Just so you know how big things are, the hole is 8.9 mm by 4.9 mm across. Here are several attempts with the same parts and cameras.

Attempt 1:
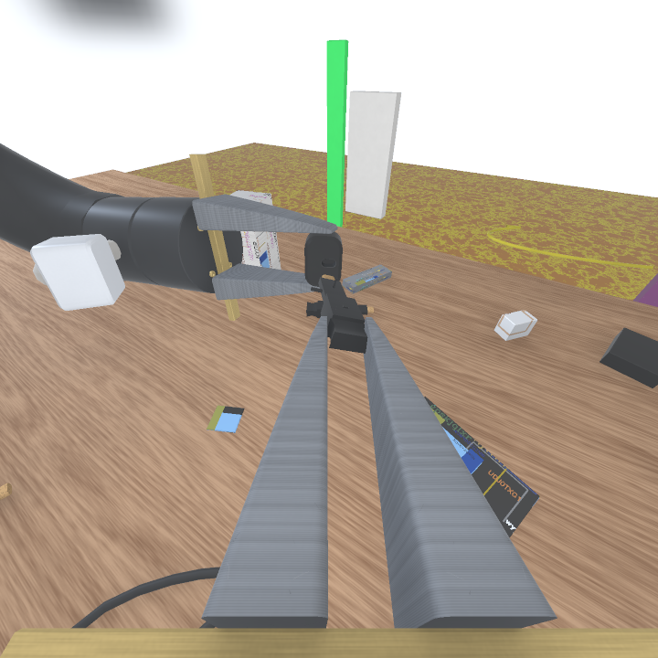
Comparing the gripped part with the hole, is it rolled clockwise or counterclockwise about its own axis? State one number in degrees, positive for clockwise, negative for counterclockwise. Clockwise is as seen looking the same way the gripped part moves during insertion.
14
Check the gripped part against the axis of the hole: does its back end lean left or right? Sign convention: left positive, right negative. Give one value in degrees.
-7
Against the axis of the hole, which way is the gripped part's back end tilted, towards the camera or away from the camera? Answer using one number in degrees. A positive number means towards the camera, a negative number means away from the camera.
0
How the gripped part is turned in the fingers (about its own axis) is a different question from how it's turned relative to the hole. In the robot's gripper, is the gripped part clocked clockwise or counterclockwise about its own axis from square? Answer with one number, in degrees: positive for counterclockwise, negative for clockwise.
-14
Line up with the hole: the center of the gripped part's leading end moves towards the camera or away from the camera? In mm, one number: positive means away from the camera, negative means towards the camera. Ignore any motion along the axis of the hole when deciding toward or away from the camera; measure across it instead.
-4.5
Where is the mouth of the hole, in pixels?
(328, 263)
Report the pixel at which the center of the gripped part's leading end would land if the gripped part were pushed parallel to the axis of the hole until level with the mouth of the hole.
(327, 270)

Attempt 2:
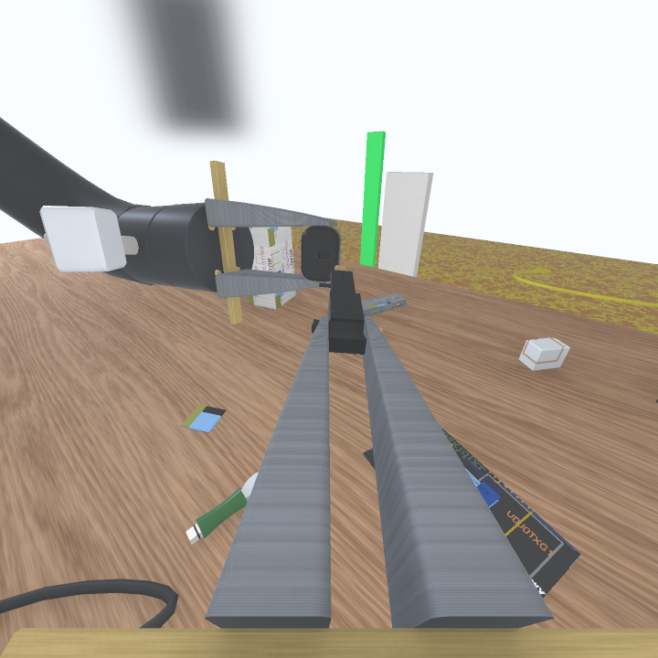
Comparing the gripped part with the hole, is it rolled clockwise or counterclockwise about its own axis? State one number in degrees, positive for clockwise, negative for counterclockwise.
4
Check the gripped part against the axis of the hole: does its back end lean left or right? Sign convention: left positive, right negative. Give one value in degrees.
-7
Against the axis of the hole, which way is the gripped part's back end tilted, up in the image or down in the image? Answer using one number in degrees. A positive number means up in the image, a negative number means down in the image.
-18
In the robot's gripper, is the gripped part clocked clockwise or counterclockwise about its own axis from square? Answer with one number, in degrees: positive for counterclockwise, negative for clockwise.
-4
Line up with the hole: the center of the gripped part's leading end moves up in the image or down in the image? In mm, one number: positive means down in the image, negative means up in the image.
-6.5
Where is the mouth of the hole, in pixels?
(324, 254)
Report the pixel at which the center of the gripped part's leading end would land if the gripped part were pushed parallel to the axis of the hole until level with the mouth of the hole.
(342, 265)

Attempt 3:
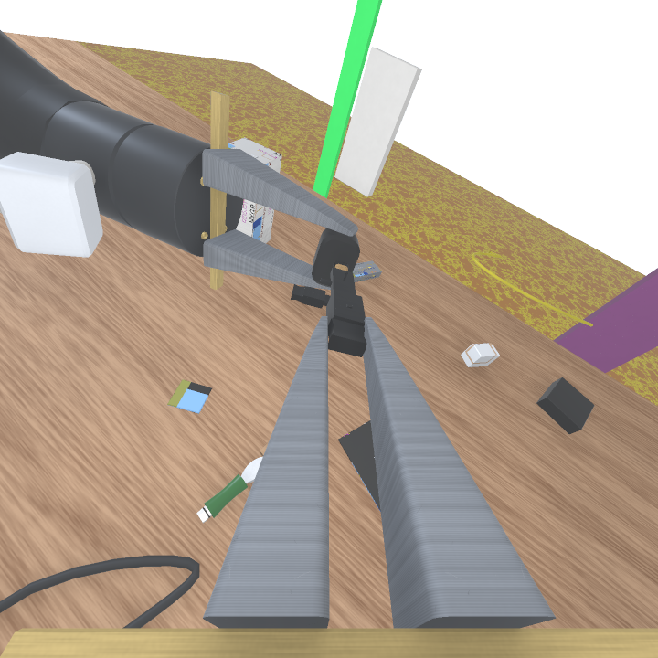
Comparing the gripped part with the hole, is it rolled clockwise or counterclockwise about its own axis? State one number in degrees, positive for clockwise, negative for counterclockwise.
0
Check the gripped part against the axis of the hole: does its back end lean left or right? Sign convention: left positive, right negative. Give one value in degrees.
0
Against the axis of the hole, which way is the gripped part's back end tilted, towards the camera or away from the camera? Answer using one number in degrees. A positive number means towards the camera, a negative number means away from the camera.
0
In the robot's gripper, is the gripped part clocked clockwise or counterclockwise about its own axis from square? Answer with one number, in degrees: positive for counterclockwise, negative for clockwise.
-16
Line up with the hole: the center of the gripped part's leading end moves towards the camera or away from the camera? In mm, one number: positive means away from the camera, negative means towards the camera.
0.3
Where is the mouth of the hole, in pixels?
(340, 266)
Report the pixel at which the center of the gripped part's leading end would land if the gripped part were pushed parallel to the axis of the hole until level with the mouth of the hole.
(341, 265)
